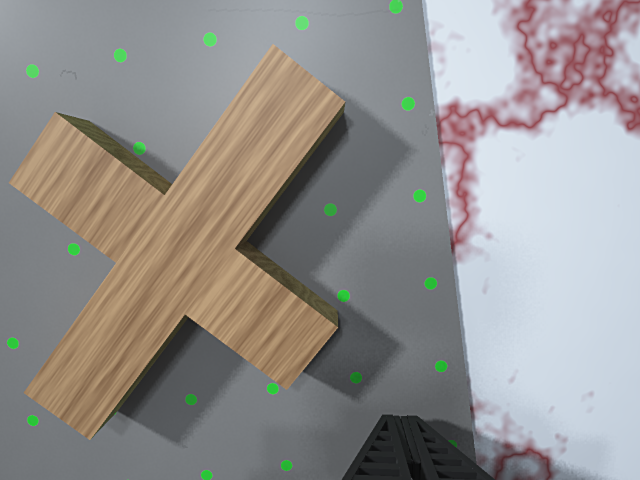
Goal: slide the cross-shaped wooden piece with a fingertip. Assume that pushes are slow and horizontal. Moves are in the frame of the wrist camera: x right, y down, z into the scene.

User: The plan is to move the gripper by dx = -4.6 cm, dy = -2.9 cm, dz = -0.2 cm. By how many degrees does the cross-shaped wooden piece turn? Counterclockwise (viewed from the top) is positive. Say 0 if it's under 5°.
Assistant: -11
